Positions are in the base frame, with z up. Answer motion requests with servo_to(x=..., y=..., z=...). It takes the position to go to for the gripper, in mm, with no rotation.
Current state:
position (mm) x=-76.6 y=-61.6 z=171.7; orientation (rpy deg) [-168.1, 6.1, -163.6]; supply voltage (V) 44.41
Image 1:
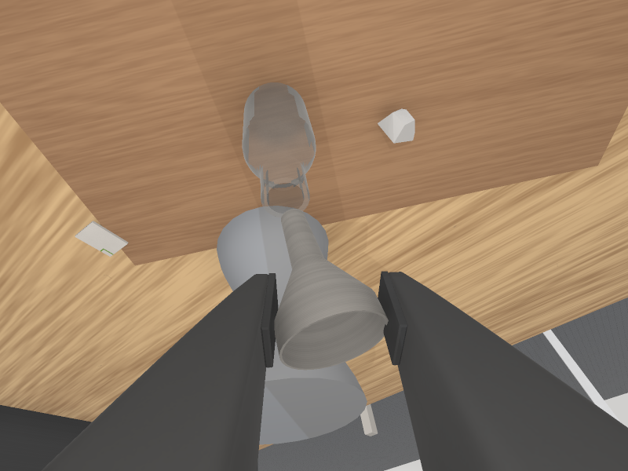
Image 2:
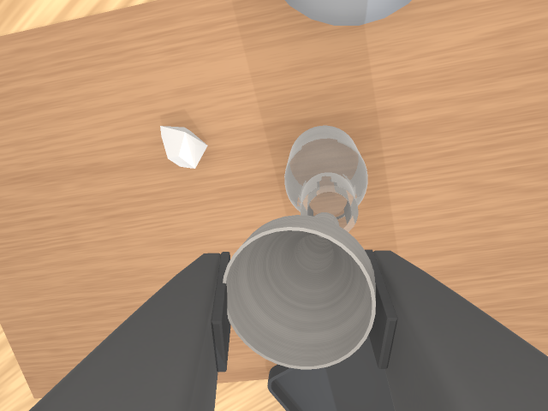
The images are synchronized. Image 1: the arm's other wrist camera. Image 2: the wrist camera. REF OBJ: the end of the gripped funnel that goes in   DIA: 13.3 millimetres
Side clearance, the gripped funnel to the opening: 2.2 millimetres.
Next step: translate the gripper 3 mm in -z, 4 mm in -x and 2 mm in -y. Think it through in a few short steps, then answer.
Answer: Now at x=-76.6 y=-61.6 z=171.7
Move by x=-4.0 y=-2.0 z=-3.0
x: -76.6 - 4.0 = -80.6
y: -61.6 - 2.0 = -63.6
z: 171.7 - 3.0 = 168.7
Answer: servo_to(x=-80.6, y=-63.6, z=168.7)
